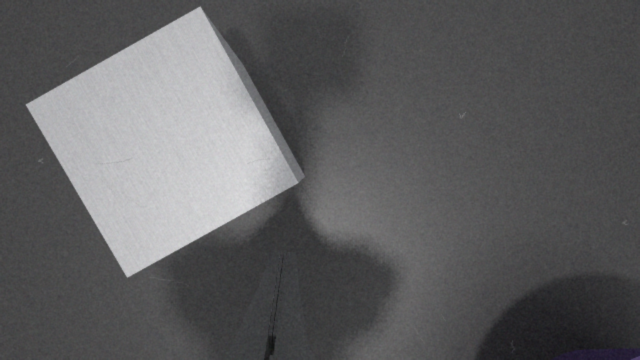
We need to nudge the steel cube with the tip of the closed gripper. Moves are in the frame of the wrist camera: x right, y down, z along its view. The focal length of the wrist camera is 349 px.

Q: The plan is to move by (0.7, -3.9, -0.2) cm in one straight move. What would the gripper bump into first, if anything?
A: The steel cube

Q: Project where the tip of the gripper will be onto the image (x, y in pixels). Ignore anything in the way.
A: (305, 147)

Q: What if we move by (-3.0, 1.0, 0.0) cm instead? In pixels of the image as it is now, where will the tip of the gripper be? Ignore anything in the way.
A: (196, 290)

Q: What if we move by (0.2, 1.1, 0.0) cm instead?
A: (291, 292)

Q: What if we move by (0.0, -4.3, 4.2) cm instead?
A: (293, 147)
